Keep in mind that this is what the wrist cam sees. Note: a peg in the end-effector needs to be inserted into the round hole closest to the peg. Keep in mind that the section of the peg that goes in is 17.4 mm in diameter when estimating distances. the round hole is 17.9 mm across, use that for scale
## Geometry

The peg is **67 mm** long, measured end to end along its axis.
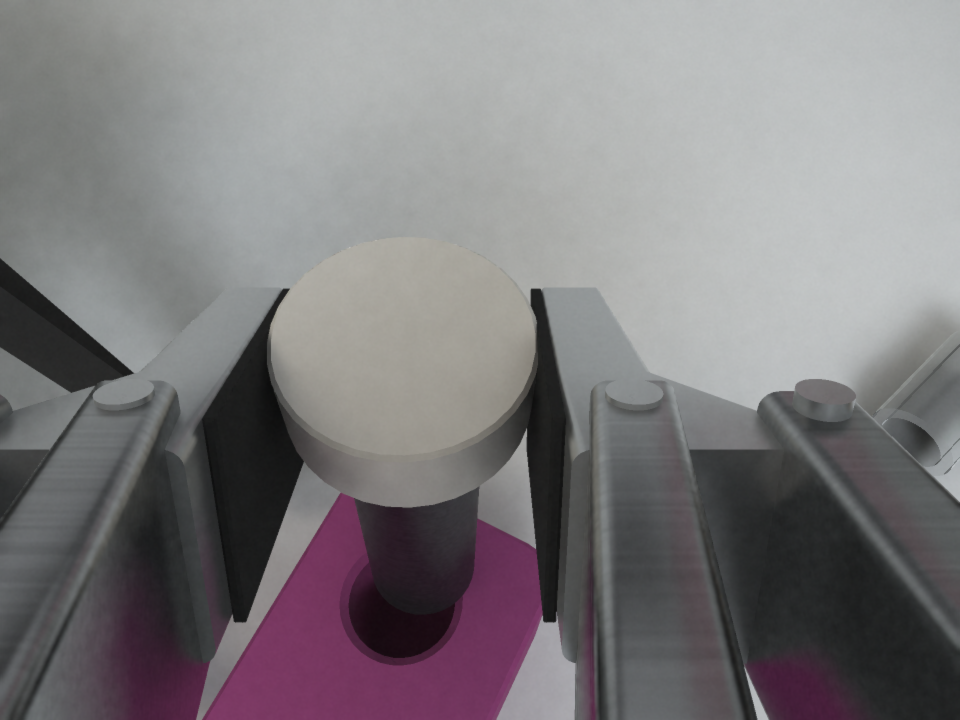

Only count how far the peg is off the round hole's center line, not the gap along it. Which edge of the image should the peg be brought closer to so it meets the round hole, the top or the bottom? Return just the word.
bottom

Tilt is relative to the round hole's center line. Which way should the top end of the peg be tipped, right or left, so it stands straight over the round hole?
It should be tipped left.

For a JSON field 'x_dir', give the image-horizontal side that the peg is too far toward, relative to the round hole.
right

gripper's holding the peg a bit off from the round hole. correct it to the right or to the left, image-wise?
to the left

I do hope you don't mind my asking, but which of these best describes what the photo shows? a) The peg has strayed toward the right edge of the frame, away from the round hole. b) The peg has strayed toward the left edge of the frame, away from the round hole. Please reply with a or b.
a

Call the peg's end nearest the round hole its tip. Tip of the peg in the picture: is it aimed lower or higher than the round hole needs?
lower
